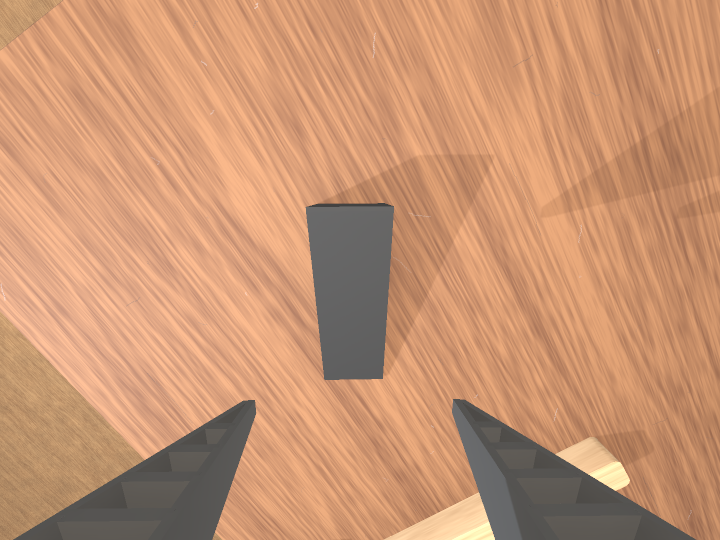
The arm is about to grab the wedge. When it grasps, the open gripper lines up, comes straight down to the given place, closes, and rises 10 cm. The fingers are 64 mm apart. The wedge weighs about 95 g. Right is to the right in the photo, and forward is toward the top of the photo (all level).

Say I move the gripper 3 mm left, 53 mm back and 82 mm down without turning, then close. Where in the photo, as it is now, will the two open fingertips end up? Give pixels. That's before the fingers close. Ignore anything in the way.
(300, 387) and (400, 386)

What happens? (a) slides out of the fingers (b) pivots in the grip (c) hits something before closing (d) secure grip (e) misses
e
